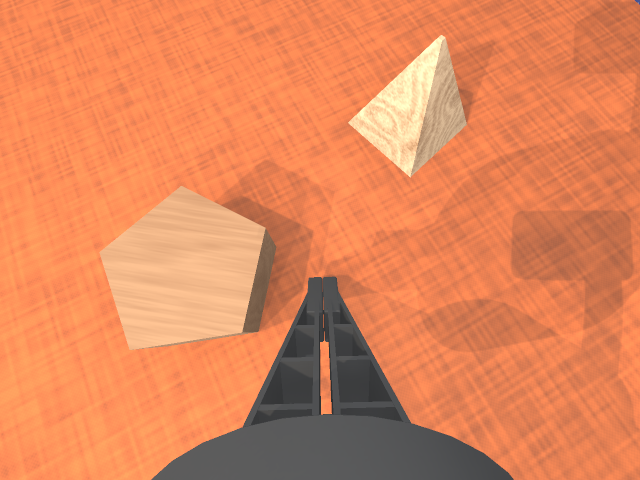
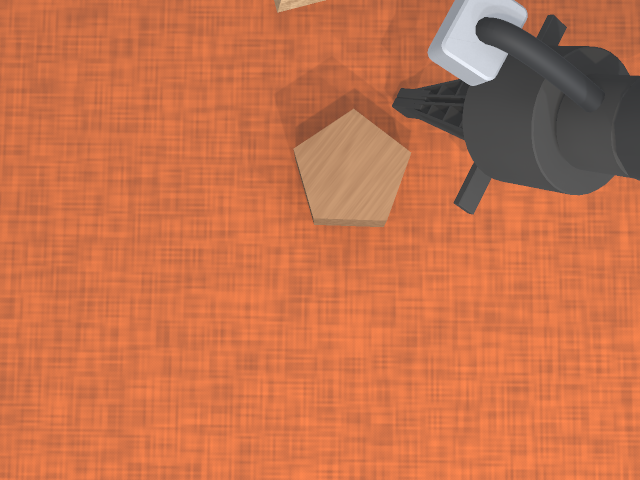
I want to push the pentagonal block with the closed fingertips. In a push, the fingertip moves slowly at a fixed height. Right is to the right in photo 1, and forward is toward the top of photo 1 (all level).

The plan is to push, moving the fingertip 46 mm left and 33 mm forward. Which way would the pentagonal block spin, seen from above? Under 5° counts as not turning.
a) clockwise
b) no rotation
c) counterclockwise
c

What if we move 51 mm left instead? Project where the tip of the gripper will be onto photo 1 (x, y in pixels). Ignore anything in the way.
(231, 290)

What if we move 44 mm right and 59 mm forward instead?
(394, 192)
